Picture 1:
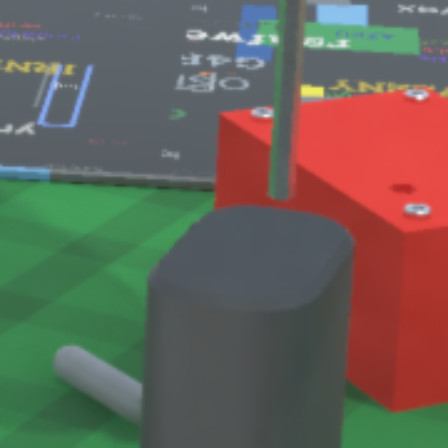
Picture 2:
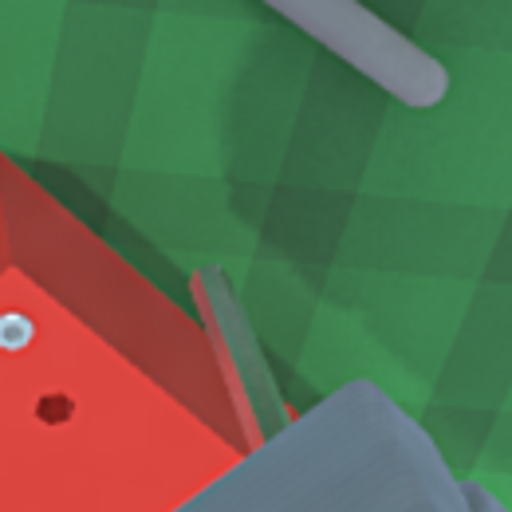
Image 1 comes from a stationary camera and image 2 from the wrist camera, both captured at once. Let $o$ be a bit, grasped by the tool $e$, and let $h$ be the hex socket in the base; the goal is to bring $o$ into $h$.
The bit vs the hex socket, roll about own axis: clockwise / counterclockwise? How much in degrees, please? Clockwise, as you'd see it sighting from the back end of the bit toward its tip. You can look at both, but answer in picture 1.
Unclear from this view: probably between 13 degrees clockwise and 19 degrees counterclockwise. I'd look again from closer, or from another side.
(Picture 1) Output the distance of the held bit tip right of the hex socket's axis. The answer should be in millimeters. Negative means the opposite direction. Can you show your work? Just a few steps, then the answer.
Tip at [281, 197], hex socket at [403, 188]
Gap along the axis ≈ 2.2 mm
Pushed straight in, it lands at [280, 210]
Its miss has a component of 120.9 px left
Scale that way ≈ 6.33 px/mm
Offset = 120.9 / 6.33 = 19.1 mm
Answer: -19.1
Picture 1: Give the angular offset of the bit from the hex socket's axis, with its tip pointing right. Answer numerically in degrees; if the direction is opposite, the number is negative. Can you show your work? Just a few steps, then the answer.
Tip at [281, 197]
20 mm back along its center line: [288, 74]
If it were straight, that would be at [288, 74]
The difference has a component of 0.0 px left
At about 6.52 px/mm, that's 0.0 / 6.52 = 0.0 mm
Its back end leans asin(0.0 / 20) = 0° that way
Answer: 0
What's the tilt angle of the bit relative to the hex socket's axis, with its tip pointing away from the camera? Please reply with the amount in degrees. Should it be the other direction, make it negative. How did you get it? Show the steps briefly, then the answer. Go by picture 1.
If it were straight, the bit would be seen about 70° from end-on
It's seen about 70° from end-on
Its back end leans 70 - 70 = 0°
Answer: 0
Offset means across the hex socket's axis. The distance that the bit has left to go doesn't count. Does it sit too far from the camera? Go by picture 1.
No.
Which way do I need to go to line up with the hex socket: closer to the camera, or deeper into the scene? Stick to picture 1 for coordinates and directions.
Deeper into the scene.
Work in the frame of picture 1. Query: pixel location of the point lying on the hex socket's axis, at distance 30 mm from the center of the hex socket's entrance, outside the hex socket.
[415, 9]
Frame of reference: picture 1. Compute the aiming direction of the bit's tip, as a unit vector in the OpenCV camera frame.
[-0.07, 0.97, 0.25]
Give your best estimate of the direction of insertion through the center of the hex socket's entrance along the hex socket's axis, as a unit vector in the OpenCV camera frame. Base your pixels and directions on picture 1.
[-0.07, 0.97, 0.25]
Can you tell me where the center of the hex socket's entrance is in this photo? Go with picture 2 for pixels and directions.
[54, 408]
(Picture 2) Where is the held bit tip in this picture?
[208, 278]
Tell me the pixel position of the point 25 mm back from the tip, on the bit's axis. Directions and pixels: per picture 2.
[264, 418]
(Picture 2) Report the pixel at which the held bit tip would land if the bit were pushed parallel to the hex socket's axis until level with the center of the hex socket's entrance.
[204, 268]
